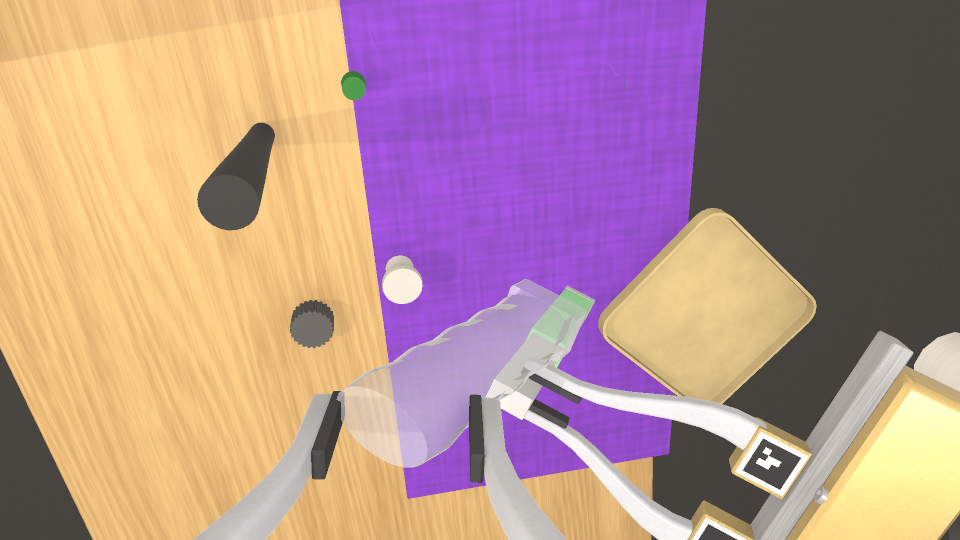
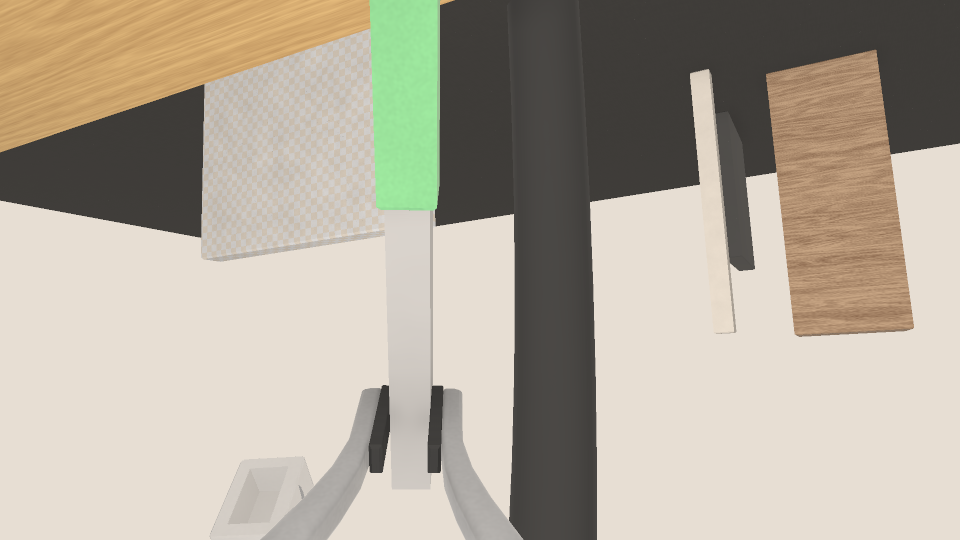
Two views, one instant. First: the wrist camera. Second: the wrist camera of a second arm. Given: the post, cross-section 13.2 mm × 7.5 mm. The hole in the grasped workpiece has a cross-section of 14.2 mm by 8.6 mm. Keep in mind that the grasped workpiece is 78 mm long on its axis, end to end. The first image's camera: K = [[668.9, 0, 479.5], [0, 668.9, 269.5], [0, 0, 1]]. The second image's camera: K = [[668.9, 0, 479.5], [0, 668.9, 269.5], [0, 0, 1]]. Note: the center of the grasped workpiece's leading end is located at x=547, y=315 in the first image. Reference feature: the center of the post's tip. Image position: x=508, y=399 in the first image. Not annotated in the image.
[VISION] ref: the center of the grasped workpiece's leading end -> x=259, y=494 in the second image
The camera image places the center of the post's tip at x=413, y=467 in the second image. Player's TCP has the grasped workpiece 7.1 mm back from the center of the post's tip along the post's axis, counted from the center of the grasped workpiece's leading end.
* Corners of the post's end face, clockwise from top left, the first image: x=494, y=378, x=532, y=400, x=522, y=420, x=484, y=399
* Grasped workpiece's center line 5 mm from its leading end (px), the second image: x=265, y=510
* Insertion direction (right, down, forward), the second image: [0.03, -0.93, -0.37]
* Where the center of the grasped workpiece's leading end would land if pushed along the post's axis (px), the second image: x=256, y=465
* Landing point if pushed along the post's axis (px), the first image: x=551, y=309
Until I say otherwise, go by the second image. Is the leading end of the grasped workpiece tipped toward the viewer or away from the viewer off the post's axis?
Toward
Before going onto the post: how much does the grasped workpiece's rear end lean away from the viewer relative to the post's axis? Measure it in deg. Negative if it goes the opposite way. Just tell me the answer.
+8
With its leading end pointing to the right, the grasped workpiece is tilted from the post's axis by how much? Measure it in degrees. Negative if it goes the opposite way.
-9
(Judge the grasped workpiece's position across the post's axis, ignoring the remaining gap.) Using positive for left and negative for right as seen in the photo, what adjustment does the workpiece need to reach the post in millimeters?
-31 mm
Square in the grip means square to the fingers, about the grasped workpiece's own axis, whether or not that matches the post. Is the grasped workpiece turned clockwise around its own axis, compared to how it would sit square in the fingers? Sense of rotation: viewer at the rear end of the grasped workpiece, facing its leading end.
Yes
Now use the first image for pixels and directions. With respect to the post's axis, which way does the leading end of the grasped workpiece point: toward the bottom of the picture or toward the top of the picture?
Up
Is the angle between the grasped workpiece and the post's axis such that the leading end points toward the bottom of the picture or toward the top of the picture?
Up
